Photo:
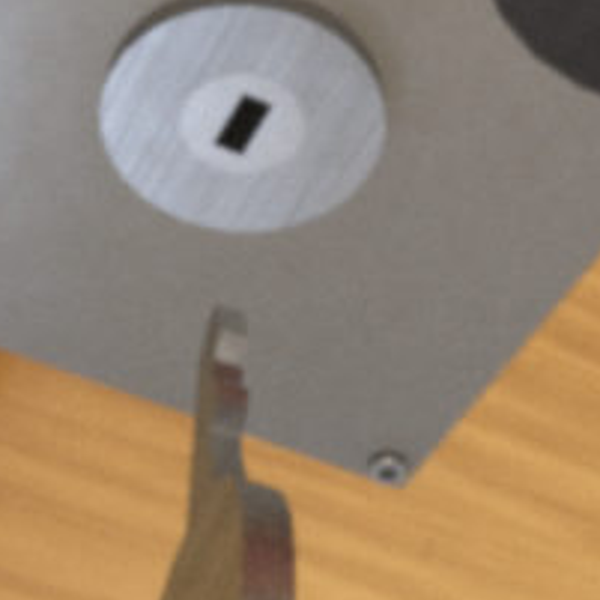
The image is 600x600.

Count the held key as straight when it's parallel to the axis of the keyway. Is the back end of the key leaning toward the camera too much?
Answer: Yes
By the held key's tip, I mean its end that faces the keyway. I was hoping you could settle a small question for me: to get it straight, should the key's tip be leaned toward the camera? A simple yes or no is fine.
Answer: Yes
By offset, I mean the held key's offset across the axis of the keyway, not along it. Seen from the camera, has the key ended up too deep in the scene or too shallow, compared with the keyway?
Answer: Too deep
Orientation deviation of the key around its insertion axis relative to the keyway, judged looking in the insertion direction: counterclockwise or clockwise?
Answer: counterclockwise
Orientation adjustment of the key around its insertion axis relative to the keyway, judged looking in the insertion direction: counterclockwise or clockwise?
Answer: clockwise
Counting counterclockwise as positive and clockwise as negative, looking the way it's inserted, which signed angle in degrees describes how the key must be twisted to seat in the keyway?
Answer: -6°
